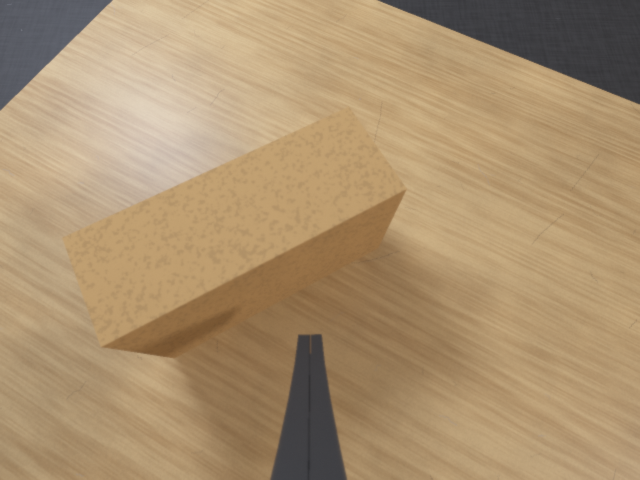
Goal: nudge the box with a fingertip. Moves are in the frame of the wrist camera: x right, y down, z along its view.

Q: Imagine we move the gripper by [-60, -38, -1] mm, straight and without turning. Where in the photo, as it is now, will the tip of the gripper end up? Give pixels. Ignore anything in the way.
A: [104, 215]

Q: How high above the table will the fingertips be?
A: 58 mm

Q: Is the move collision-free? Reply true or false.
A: false
